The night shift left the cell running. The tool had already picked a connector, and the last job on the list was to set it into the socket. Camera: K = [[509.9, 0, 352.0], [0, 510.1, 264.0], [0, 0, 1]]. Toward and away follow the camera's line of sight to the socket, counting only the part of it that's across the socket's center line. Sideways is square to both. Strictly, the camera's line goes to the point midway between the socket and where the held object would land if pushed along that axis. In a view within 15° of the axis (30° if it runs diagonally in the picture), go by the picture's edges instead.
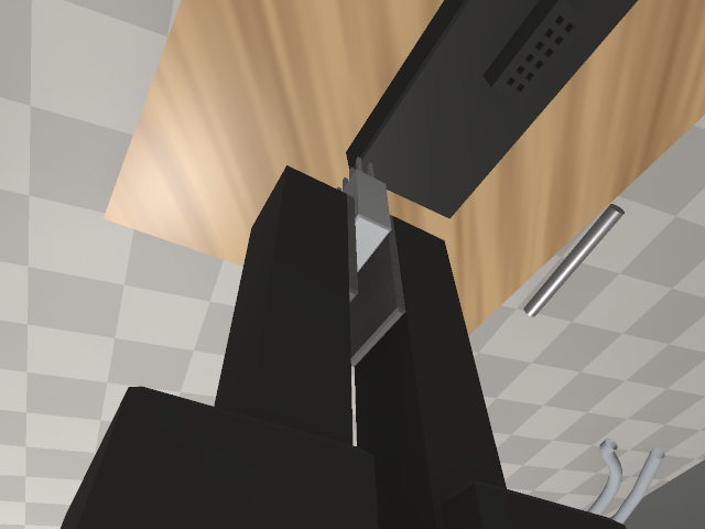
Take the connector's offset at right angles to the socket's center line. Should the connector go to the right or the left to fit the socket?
It should go to the right.

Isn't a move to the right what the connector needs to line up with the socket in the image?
Yes

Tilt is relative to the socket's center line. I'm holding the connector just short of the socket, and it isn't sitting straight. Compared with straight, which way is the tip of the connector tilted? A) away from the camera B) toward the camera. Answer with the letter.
A

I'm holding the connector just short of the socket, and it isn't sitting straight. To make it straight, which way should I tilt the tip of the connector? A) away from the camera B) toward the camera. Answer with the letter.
B

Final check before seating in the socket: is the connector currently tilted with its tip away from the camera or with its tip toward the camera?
It is tilted with its tip 3° away from the camera.

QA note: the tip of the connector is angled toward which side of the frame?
Right

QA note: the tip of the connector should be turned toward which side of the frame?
Left
